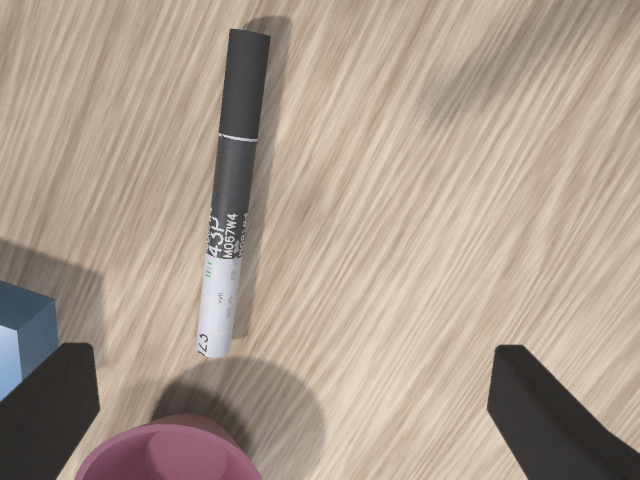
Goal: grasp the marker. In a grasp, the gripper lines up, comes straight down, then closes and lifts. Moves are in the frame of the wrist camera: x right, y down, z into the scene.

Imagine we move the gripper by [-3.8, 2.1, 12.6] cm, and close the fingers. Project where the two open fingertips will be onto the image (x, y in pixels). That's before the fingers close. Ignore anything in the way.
[136, 349] and [320, 350]

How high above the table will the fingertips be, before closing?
0.8 cm

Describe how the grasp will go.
It's held firmly, and lifts cleanly.

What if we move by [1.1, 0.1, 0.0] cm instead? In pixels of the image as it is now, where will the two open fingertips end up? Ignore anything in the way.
[149, 383] and [541, 384]

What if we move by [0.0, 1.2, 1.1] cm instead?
[117, 416] and [475, 415]

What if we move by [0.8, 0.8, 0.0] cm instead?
[134, 415] and [526, 415]

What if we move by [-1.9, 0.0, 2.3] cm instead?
[61, 354] and [389, 355]

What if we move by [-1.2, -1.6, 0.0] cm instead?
[42, 306] and [437, 309]

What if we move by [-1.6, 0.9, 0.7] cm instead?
[42, 411] and [415, 411]

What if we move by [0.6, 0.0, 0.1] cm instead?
[125, 378] and [515, 378]

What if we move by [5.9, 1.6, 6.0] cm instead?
[353, 377] and [603, 378]
